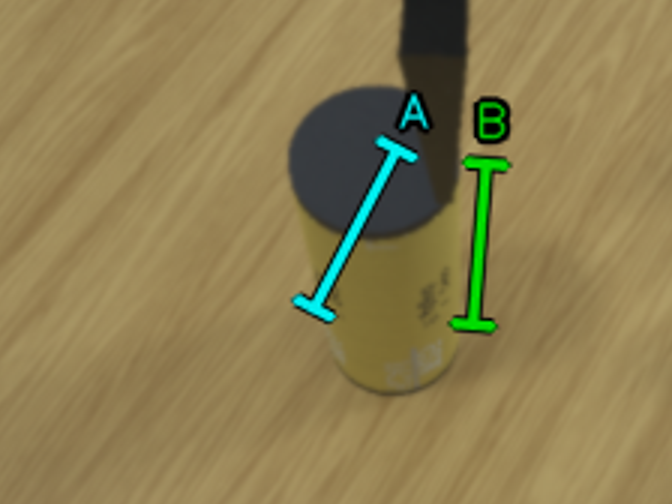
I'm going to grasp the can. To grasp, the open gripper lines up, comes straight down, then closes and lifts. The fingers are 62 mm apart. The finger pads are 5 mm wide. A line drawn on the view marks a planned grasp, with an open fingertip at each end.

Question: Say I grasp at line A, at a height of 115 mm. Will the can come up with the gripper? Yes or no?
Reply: No
